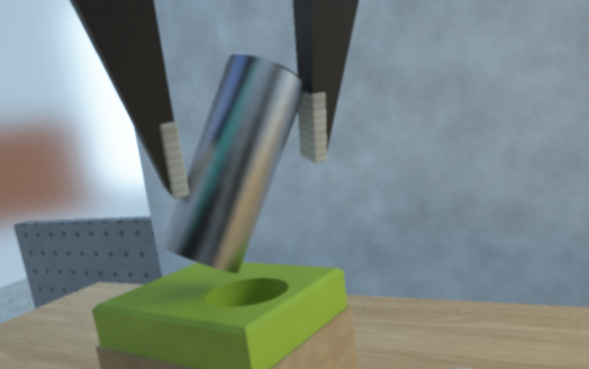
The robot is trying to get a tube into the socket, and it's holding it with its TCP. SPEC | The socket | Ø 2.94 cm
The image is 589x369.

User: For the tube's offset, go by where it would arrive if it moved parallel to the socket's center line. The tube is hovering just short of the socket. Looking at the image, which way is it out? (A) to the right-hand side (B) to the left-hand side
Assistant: B
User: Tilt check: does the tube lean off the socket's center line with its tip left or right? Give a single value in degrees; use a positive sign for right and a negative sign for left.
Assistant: -29
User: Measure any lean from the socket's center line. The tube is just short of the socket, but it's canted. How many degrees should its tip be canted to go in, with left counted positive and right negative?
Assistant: -29°
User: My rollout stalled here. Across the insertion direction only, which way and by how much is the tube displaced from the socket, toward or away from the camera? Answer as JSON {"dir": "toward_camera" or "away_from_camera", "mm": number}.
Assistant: {"dir": "away_from_camera", "mm": 5.5}
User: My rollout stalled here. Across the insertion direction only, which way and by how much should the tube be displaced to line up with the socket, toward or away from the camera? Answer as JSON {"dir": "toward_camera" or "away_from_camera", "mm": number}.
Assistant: {"dir": "toward_camera", "mm": 5.5}
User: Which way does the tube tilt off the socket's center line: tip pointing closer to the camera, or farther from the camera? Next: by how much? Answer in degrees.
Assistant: closer, 9°
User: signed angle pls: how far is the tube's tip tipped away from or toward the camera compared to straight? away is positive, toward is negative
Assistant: -9°
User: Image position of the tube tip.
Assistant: (199, 259)
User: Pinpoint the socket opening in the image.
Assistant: (246, 291)
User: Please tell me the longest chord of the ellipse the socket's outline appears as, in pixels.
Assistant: 84 px
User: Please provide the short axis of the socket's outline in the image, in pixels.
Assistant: 26 px
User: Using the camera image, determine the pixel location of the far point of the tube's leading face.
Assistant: (198, 255)
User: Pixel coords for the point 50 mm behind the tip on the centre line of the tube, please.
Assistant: (249, 124)
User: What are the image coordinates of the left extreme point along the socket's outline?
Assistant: (204, 298)
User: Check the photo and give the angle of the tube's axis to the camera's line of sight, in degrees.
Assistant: 85°
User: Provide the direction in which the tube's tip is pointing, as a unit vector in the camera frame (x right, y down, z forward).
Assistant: [-0.34, 0.94, 0.02]
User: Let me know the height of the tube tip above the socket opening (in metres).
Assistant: 0.0128 m
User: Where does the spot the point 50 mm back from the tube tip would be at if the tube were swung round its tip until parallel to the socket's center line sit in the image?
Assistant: (174, 111)
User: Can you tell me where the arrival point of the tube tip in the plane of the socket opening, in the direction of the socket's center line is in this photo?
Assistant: (205, 293)
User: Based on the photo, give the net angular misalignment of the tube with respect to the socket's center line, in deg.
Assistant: 30°
